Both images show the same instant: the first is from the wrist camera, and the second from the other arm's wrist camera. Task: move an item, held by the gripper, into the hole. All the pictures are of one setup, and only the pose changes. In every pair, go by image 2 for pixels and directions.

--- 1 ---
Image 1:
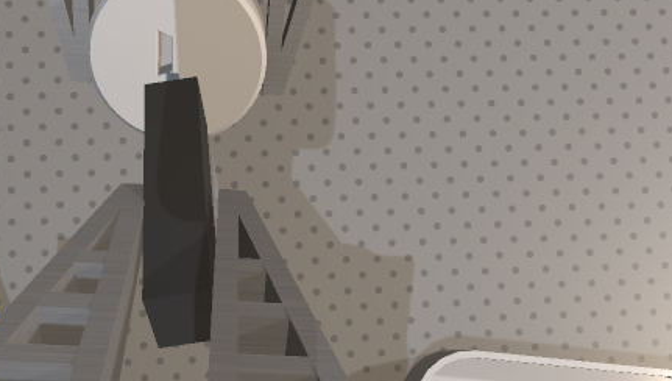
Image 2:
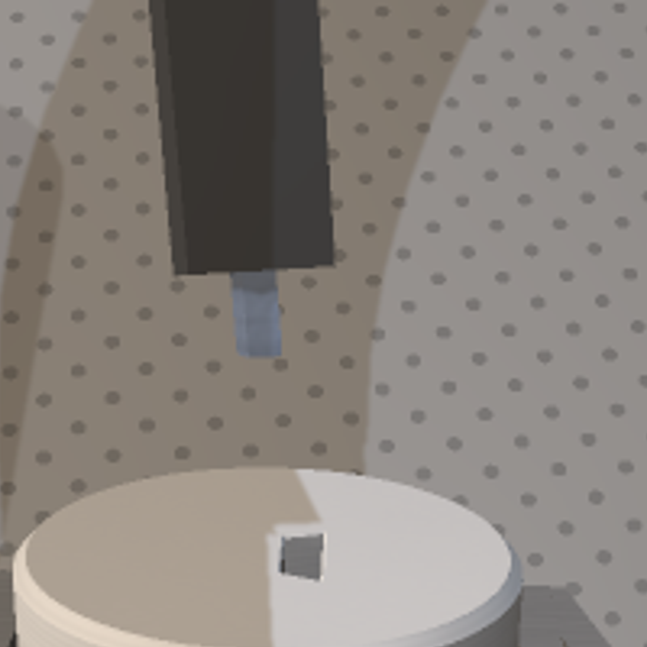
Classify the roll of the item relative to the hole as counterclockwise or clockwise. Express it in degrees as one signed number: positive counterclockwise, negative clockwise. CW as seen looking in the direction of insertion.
+12
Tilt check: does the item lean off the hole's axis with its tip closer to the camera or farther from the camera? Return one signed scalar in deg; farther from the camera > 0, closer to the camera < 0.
-13
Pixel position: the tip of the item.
(258, 355)

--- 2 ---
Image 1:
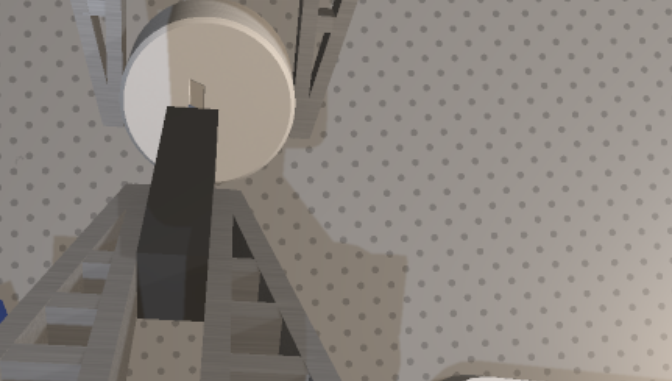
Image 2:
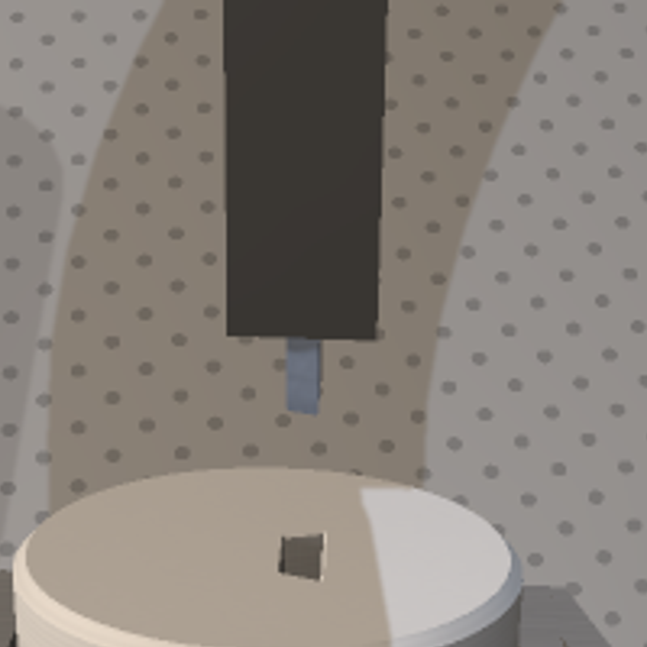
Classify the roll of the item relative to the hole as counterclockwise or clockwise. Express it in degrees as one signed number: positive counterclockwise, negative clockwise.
0
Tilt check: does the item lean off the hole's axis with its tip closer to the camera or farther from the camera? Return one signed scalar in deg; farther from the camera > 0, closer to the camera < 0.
0
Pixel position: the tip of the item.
(304, 397)

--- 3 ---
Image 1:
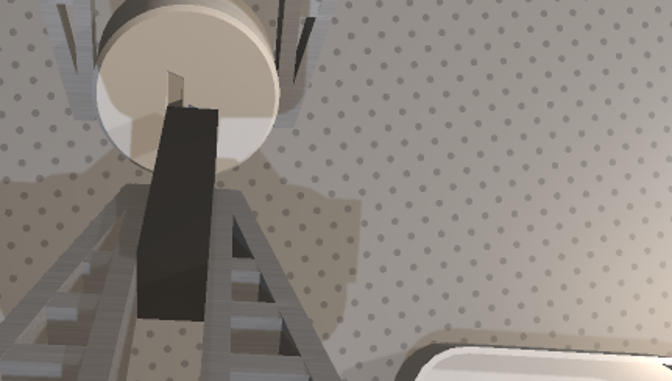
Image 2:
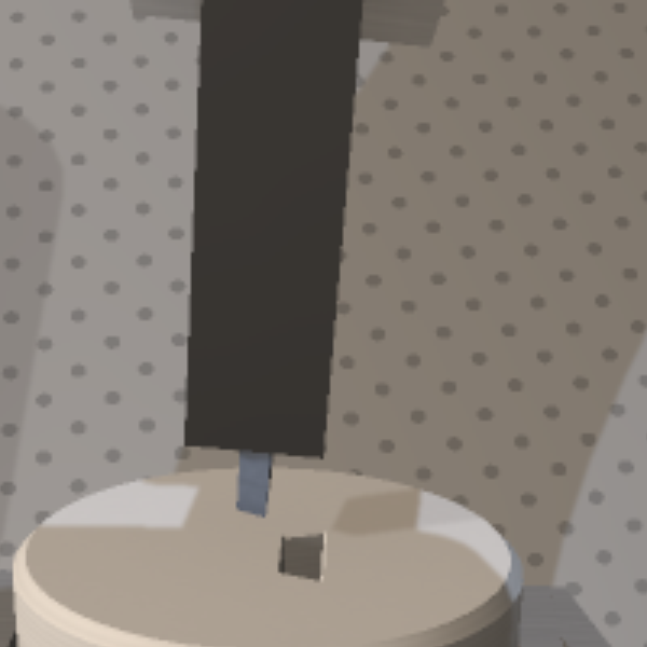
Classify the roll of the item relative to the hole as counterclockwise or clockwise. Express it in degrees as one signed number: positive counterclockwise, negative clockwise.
0
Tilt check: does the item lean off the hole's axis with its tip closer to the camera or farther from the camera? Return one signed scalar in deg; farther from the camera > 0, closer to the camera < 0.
+4
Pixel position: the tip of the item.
(254, 494)

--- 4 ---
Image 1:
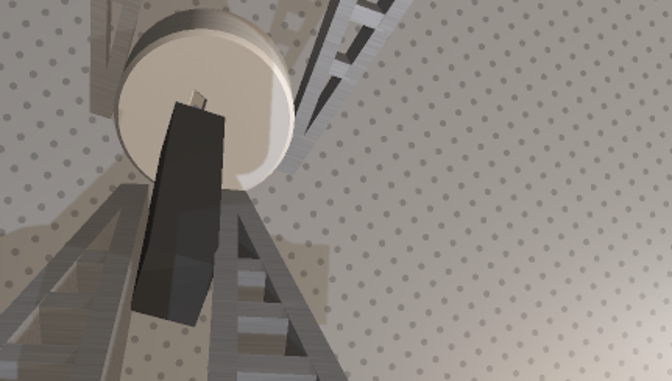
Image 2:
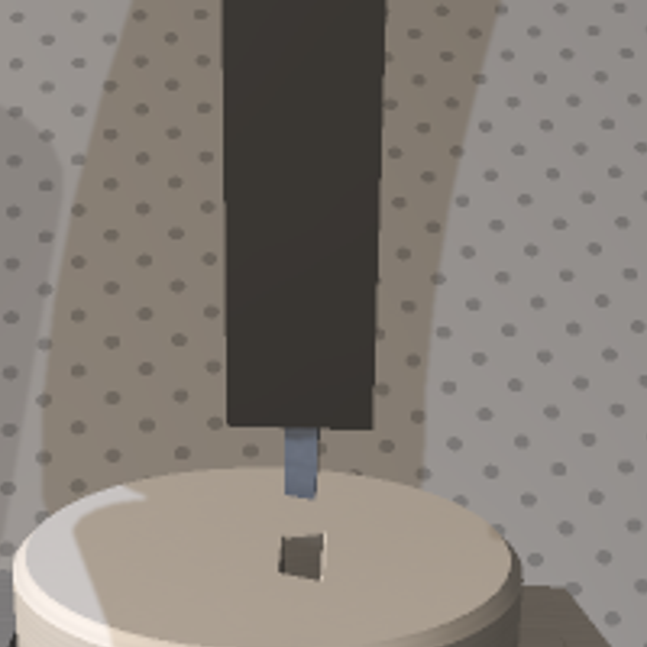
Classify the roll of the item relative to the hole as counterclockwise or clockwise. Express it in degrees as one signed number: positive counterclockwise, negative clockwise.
0
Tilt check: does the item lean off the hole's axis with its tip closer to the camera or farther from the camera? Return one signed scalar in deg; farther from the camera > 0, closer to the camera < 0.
0
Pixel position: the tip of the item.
(302, 480)
